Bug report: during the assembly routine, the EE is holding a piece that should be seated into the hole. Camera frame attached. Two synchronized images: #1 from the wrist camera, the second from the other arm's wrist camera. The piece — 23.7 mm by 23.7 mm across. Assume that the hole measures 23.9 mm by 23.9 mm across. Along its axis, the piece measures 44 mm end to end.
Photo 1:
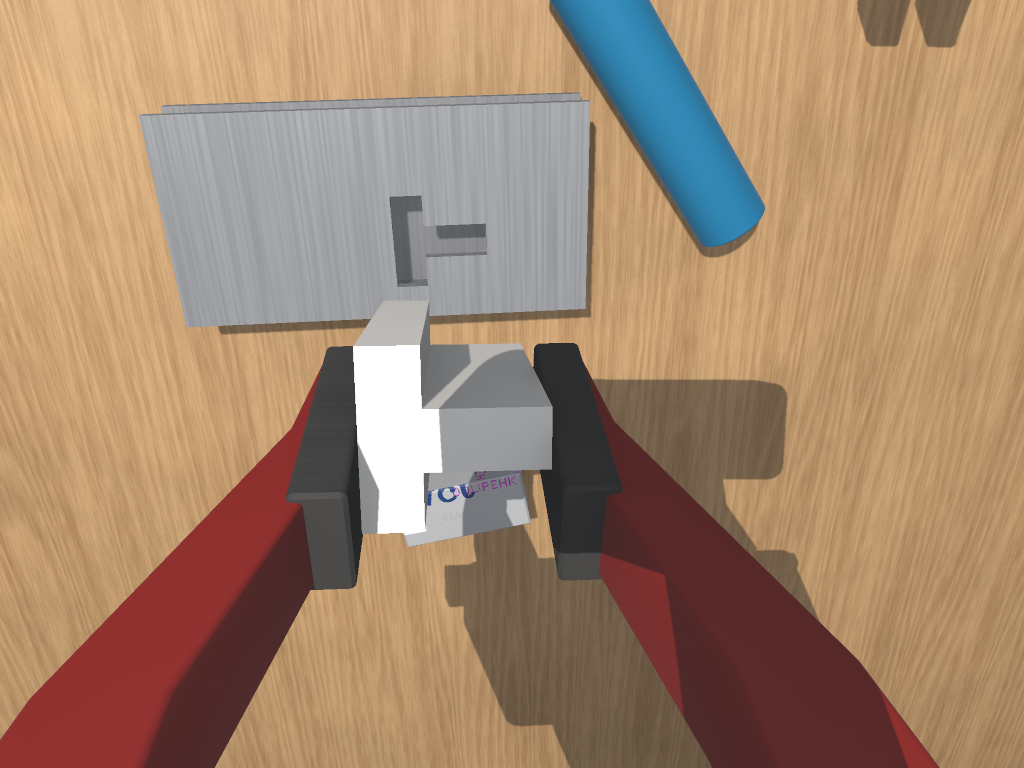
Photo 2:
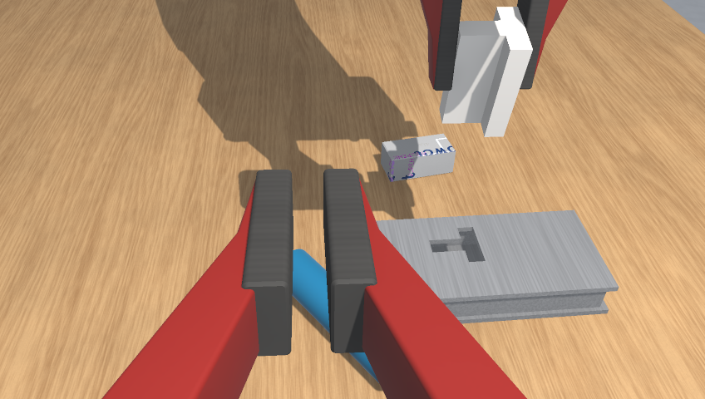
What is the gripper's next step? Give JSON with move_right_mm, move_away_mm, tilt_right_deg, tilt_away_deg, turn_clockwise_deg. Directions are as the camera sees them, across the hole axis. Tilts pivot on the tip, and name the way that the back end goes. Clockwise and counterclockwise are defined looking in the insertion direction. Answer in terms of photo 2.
{"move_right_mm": 3.3, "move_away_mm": -0.3, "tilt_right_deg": -4, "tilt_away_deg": 13, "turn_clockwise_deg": -2}
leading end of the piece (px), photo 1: (453, 366)
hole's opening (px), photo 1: (440, 241)
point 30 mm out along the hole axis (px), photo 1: (438, 279)
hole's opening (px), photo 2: (454, 244)
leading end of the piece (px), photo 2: (469, 115)
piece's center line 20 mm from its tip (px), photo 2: (478, 79)
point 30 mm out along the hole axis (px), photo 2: (463, 197)
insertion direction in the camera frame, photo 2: [-0.02, 0.77, 0.64]
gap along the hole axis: 0.0728 m
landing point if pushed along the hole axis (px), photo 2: (448, 243)
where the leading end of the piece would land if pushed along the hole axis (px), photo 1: (452, 245)
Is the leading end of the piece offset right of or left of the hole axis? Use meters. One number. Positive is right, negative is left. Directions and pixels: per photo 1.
0.0031
